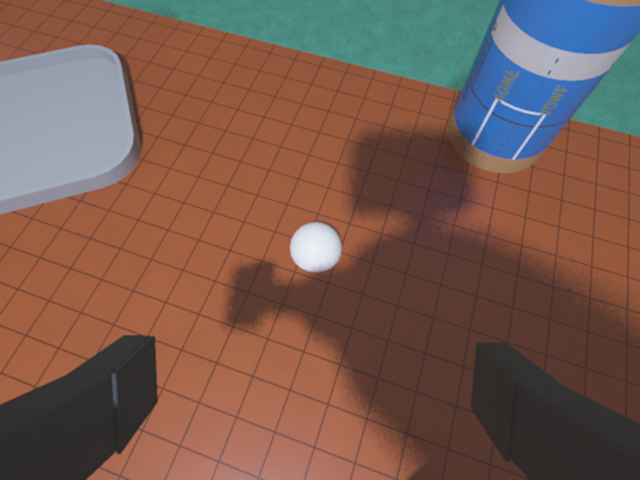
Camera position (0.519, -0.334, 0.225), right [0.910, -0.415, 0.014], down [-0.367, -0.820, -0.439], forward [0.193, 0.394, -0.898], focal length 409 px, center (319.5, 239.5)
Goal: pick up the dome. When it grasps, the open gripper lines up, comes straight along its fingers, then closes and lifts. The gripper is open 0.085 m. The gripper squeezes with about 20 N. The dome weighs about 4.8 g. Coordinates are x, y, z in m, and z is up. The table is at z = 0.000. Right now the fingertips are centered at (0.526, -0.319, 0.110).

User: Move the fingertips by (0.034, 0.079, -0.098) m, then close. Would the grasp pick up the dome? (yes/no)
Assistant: no

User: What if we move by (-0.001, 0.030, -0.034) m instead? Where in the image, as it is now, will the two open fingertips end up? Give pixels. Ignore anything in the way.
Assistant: (166, 308) and (394, 313)

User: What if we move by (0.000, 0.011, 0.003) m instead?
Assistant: (142, 330) and (455, 337)

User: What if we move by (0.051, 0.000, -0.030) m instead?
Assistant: (325, 321) and (562, 326)

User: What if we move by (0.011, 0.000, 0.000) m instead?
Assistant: (198, 351) and (508, 357)

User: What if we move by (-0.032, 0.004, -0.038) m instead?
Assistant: (99, 415) and (348, 420)

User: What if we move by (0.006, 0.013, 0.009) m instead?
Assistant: (155, 306) and (477, 313)

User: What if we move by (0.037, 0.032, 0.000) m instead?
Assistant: (246, 223) and (514, 229)
